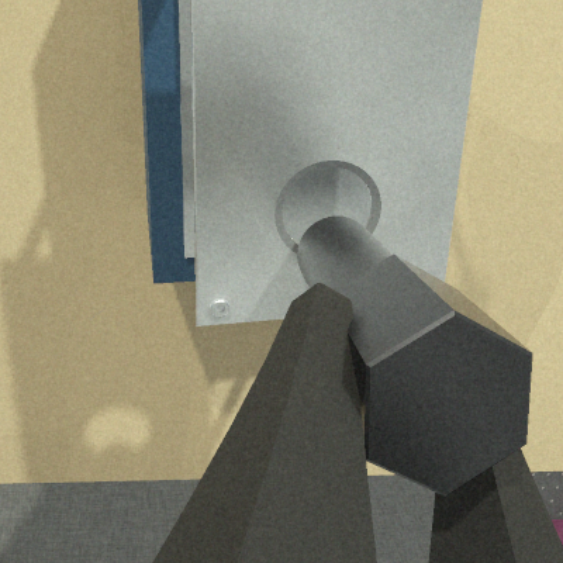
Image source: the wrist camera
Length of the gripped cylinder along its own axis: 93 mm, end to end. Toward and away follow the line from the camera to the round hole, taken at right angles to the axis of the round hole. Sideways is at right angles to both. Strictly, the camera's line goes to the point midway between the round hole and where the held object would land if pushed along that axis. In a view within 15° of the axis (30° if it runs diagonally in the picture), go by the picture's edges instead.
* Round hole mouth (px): [329, 211]
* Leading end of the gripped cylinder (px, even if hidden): [335, 252]
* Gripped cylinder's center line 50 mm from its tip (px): [379, 312]
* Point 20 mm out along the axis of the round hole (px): [350, 247]
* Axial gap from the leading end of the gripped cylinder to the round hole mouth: 0.21 cm
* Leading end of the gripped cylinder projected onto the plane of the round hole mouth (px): [333, 249]
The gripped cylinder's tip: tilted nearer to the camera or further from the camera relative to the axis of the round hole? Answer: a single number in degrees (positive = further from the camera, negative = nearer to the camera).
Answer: 14
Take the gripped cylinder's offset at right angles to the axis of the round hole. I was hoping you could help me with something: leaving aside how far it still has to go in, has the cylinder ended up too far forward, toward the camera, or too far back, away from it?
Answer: back
